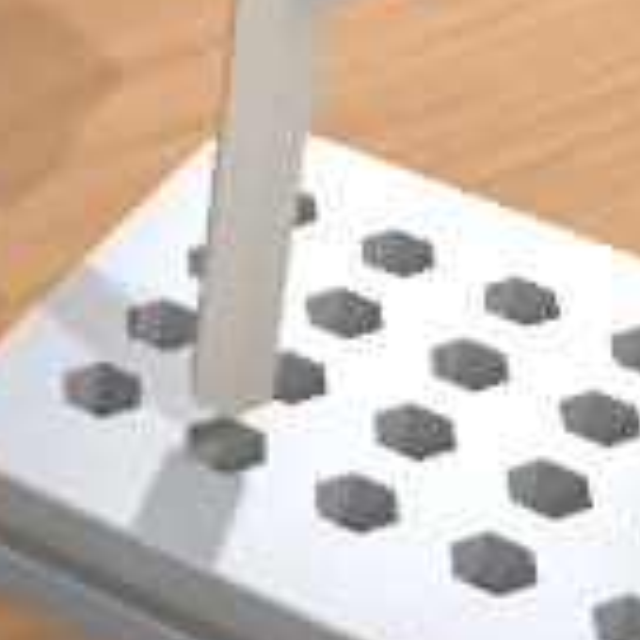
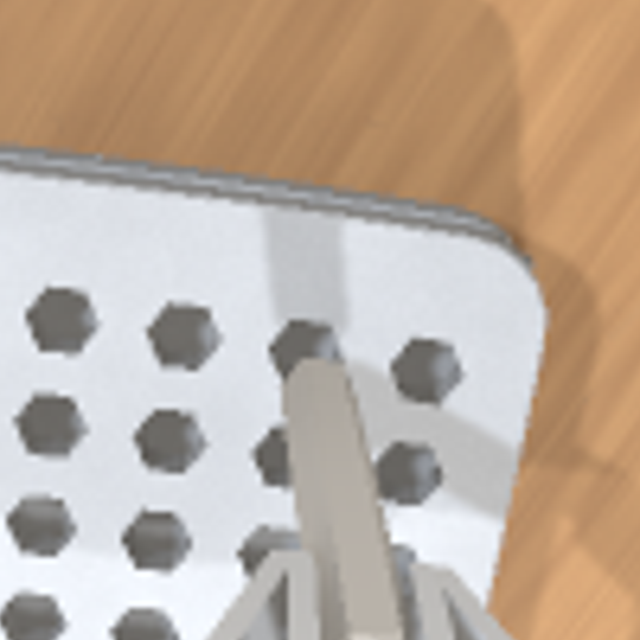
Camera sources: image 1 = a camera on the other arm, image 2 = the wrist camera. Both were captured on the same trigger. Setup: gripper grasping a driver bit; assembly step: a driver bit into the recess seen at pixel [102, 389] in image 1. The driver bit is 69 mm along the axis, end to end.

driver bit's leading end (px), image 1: [229, 394]
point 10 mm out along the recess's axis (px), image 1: [110, 319]
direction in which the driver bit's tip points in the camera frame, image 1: [0.00, 0.81, 0.59]
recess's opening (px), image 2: [426, 371]
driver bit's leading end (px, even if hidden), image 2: [317, 388]
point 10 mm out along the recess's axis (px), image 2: [433, 396]
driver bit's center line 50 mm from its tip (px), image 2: [351, 576]
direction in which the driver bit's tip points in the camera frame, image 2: [-0.05, -0.49, 0.87]
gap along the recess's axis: 4 mm
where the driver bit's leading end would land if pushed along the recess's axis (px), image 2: [316, 378]
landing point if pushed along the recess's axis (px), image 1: [224, 423]

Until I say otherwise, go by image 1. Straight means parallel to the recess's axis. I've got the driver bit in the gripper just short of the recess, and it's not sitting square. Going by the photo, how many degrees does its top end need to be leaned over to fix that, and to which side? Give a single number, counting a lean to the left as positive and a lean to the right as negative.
-2°

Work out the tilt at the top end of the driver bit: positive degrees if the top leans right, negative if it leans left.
-2°

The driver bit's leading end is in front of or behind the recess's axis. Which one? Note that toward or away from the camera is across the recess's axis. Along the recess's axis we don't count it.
in front

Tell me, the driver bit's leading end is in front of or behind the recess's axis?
in front

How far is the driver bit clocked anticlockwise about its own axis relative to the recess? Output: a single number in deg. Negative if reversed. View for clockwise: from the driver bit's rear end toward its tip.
2

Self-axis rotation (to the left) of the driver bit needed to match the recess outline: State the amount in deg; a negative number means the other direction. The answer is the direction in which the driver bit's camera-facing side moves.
2

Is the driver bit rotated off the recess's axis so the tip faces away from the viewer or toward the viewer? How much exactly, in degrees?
toward, 4 degrees

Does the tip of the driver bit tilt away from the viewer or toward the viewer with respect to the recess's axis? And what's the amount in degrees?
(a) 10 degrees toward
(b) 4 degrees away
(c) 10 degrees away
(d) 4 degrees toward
d

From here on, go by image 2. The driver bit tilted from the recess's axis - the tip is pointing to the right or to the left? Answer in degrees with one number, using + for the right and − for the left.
-2

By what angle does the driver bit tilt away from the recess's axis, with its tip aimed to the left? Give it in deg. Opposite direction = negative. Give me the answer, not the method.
2
